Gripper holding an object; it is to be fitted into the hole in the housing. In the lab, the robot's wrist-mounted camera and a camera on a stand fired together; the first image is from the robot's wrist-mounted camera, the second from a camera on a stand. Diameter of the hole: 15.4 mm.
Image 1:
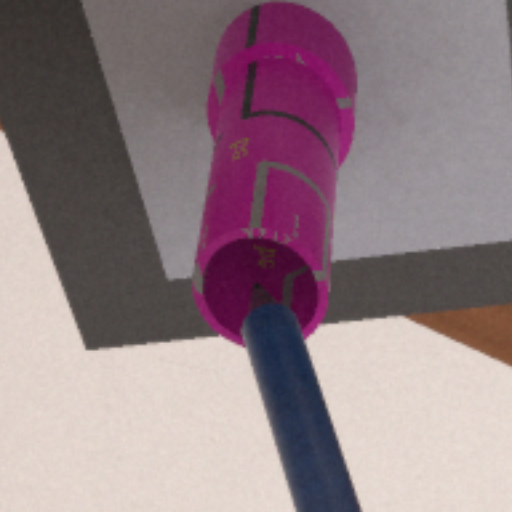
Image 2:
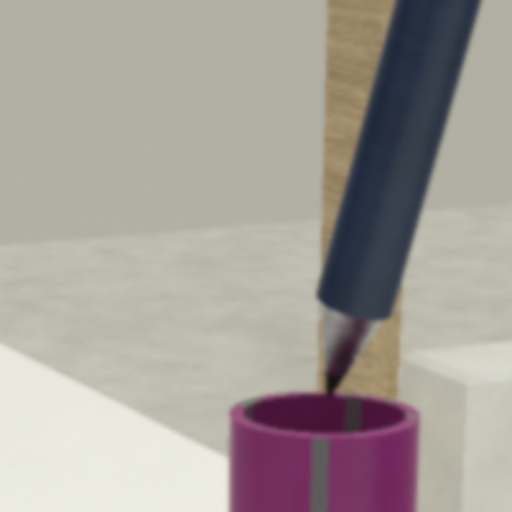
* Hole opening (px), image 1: [260, 291]
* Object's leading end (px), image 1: [256, 284]
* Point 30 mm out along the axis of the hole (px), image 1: [243, 436]
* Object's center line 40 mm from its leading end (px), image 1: [323, 495]
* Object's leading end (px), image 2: [329, 393]
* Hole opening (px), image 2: [324, 413]
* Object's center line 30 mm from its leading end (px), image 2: [414, 87]
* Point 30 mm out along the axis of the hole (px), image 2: [333, 86]
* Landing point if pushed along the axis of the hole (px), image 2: [328, 408]
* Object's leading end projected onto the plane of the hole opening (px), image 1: [257, 278]
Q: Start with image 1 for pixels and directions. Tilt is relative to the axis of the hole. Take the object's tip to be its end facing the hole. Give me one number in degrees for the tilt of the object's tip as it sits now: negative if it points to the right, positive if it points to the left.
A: +15.5°
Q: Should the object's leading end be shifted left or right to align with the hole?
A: Right
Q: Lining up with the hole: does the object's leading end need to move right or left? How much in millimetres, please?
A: Right, 0.6 mm
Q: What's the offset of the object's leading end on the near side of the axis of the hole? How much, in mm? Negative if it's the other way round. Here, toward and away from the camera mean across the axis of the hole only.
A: 1.8
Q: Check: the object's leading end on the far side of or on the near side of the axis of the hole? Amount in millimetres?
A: Near side, 1.8 mm
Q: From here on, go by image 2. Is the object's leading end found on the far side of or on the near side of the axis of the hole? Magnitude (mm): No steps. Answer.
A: Far side, 1.9 mm
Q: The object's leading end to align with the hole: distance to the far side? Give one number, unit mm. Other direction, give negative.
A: -1.9
